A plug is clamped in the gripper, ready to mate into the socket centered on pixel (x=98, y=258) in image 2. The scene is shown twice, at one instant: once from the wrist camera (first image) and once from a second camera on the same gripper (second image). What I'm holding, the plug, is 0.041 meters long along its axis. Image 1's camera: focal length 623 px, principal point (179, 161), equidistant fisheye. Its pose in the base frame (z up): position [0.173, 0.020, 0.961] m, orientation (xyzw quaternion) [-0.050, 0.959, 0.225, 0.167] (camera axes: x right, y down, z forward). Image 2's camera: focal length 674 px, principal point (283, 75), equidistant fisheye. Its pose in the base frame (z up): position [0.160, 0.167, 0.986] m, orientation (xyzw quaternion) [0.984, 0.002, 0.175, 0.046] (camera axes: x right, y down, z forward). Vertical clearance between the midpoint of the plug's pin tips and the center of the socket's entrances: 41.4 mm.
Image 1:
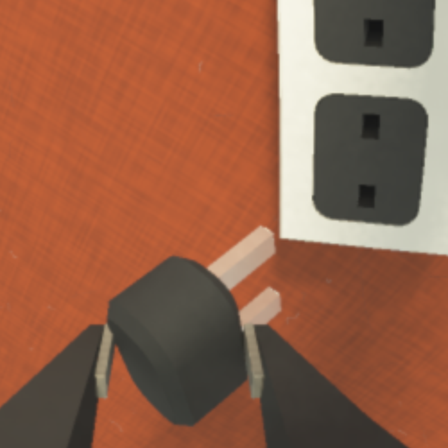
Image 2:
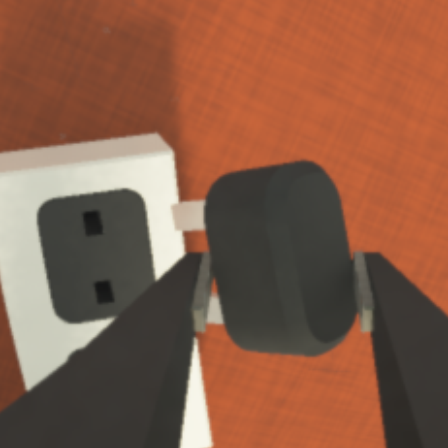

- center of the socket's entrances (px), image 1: (368, 162)
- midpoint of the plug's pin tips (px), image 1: (273, 269)
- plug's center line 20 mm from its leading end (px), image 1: (212, 319)
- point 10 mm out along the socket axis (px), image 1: (365, 177)
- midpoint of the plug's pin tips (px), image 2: (186, 262)
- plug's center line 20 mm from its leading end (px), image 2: (247, 260)
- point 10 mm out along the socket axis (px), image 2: (101, 270)
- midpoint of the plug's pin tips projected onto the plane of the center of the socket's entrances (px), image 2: (156, 212)
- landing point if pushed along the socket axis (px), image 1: (303, 191)
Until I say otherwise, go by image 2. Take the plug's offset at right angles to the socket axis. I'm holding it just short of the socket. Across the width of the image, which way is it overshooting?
To the right.
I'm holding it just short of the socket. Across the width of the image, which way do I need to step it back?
To the left.
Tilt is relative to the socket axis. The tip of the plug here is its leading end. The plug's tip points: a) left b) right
a
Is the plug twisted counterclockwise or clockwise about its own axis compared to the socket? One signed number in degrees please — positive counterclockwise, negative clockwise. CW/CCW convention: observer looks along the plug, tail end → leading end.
-3
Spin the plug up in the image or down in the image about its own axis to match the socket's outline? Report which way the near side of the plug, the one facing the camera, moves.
down
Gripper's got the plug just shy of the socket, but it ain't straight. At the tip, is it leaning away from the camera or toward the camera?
Away
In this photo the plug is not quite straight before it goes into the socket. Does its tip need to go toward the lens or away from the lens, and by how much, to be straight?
Toward the lens, 7°
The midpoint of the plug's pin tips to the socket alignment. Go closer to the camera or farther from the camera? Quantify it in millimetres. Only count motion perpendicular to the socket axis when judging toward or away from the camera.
6.7 mm farther
